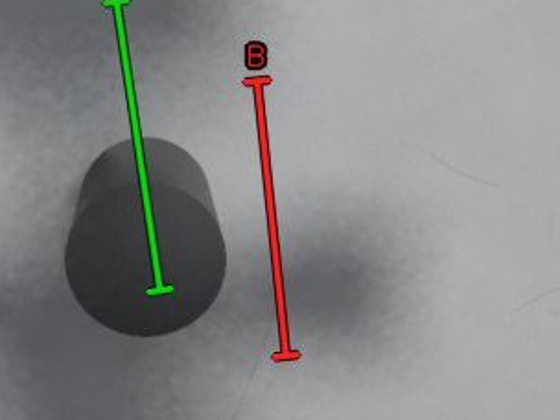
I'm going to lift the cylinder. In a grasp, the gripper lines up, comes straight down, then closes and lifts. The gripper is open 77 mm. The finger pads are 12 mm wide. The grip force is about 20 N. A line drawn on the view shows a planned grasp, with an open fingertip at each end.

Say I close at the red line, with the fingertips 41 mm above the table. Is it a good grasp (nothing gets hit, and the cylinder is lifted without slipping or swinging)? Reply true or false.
false
